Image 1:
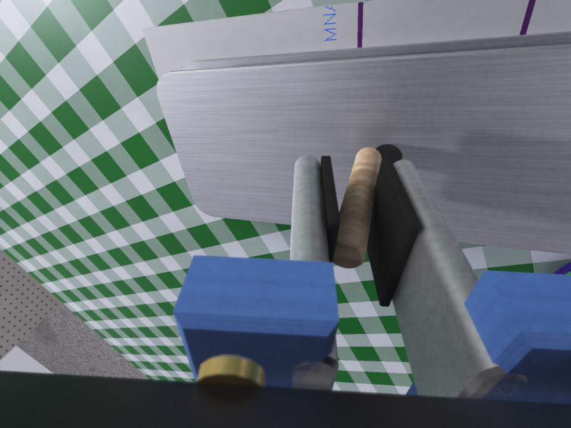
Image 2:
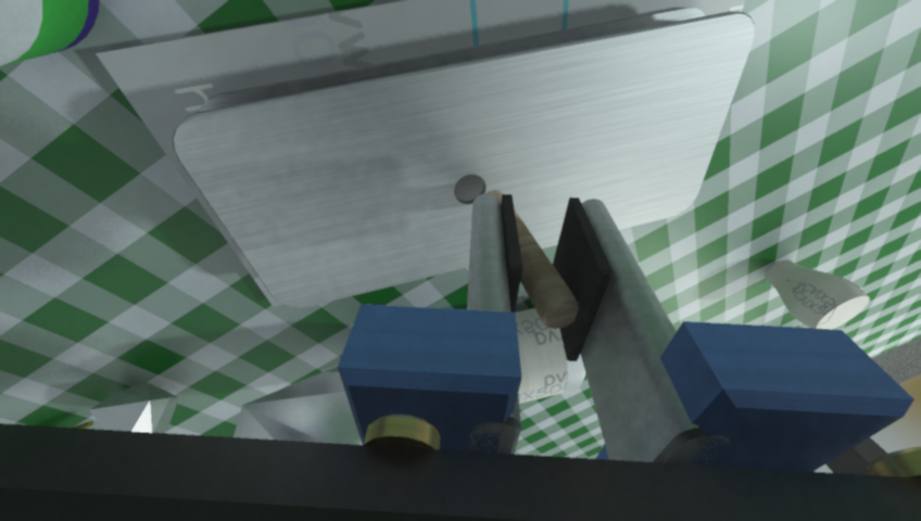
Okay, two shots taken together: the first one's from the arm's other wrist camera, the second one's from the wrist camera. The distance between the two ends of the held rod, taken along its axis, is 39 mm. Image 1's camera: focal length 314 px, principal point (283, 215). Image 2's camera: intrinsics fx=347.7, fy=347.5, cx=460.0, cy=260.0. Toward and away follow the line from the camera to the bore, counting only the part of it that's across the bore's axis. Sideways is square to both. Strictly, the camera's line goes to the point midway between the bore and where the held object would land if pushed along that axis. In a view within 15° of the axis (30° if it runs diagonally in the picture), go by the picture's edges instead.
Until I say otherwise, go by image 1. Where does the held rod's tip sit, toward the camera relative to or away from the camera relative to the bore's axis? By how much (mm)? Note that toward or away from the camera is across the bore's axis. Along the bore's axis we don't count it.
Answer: toward, 1.6 mm
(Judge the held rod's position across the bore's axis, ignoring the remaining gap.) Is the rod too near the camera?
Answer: Yes
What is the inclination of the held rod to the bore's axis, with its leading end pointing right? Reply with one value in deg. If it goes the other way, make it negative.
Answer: 0
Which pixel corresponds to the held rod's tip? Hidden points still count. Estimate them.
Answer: (368, 158)
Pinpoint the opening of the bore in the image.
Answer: (386, 158)
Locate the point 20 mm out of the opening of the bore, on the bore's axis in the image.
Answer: (381, 196)
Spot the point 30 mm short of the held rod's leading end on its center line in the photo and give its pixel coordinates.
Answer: (352, 225)
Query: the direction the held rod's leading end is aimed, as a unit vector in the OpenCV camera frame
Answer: [0.31, -0.59, 0.75]
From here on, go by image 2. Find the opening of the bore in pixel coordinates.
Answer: (470, 189)
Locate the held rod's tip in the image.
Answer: (492, 201)
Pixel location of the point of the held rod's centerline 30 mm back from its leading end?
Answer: (540, 280)
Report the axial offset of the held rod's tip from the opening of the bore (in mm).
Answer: 4.5 mm
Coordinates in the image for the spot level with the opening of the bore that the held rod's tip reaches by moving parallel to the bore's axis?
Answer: (487, 193)
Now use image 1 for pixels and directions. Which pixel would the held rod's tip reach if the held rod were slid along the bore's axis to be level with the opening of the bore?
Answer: (370, 150)
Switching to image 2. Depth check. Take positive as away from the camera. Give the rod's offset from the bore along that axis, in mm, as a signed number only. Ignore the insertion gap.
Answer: +3.5
